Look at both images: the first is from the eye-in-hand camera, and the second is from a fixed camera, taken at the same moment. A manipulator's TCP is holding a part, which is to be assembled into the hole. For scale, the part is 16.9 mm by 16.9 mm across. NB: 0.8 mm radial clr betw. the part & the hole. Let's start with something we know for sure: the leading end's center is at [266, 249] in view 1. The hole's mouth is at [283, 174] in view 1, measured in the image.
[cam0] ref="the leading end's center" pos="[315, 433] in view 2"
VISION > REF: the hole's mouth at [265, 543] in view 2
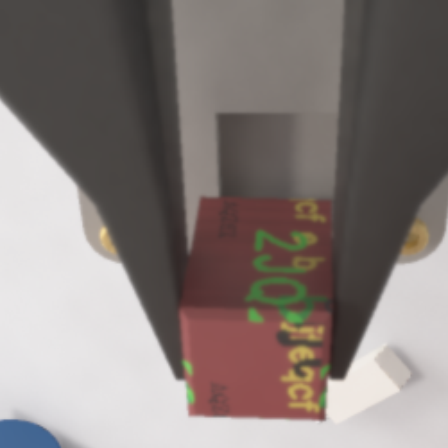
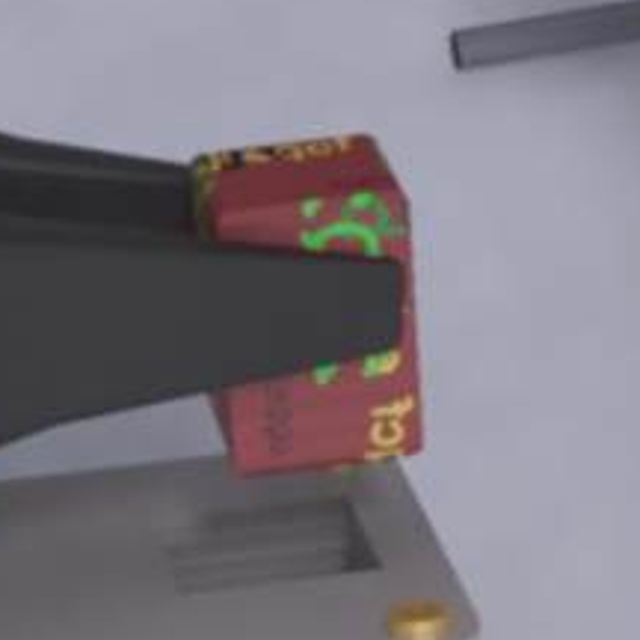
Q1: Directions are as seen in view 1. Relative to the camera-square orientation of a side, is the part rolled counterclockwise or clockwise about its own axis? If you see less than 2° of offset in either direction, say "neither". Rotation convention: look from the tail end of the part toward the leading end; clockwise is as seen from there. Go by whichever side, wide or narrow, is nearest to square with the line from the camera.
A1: Counterclockwise

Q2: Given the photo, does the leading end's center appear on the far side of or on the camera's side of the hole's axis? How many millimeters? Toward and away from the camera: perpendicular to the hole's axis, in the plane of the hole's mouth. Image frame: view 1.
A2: Far side, 5 mm

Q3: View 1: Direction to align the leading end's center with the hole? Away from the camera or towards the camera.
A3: Towards

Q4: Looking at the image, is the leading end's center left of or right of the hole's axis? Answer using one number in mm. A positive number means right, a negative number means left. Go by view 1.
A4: -3

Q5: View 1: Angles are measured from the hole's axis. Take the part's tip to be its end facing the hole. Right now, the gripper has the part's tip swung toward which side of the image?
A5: Right

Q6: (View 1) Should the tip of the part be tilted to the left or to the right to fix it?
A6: The tip should be tilted to the left.
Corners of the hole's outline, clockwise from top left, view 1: [215, 112], [354, 112], [346, 230], [219, 230]
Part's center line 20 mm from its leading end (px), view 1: [258, 344]
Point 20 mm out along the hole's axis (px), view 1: [285, 258]
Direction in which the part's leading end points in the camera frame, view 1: [0.05, -0.68, 0.73]
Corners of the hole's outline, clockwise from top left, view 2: [151, 519], [347, 495], [382, 569], [179, 594]
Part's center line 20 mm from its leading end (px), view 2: [300, 224]
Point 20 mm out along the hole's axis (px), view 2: [250, 336]
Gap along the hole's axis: 11 mm
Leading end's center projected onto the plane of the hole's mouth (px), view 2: [322, 547]
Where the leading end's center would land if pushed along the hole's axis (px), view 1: [266, 204]
